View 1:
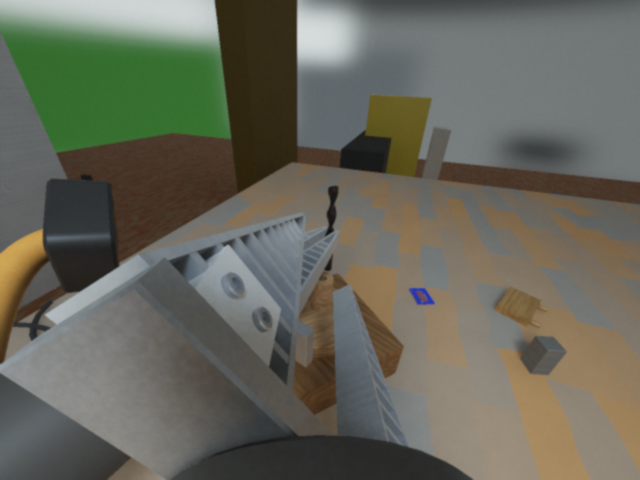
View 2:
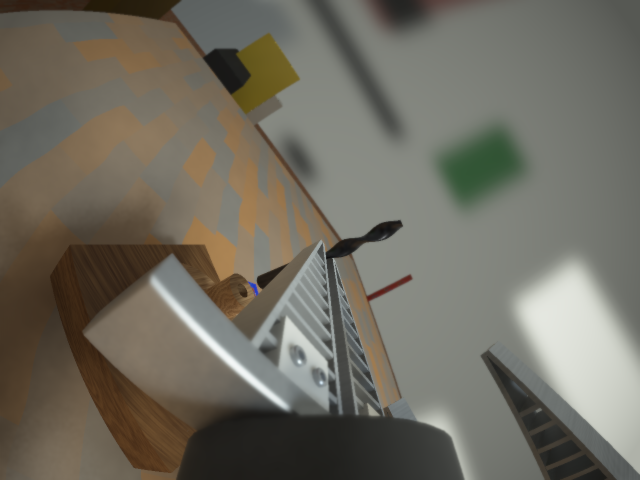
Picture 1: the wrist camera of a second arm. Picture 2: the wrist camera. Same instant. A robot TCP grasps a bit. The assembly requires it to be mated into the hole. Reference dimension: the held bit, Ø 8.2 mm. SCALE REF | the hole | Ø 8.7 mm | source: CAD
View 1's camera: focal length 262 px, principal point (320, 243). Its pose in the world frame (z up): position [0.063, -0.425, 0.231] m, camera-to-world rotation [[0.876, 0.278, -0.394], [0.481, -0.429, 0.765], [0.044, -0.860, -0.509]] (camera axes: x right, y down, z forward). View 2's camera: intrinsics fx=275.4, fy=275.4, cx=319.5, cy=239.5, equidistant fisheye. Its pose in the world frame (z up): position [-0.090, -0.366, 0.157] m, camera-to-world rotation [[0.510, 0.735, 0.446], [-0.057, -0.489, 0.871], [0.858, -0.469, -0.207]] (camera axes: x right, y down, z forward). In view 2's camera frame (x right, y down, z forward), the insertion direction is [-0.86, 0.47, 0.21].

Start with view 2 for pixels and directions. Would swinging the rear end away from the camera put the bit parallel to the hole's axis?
yes

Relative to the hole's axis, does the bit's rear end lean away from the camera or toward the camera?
toward

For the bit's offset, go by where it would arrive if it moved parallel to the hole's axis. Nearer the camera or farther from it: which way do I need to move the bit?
Nearer the camera.

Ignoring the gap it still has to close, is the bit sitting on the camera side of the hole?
No

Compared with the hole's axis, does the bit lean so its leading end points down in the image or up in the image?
up

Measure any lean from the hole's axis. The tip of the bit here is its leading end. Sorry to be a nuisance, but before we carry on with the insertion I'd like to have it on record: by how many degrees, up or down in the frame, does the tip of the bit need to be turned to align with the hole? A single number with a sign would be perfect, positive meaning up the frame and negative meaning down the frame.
-5°
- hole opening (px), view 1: (322, 278)
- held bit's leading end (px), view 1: (327, 268)
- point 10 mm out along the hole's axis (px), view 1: (322, 269)
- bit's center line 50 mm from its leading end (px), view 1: (330, 223)
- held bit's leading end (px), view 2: (260, 283)
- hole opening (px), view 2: (242, 290)
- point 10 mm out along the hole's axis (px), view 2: (256, 283)
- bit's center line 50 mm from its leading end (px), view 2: (341, 249)
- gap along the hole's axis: 9.9 mm
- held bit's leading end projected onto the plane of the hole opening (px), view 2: (246, 290)
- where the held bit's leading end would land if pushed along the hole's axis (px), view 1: (326, 277)
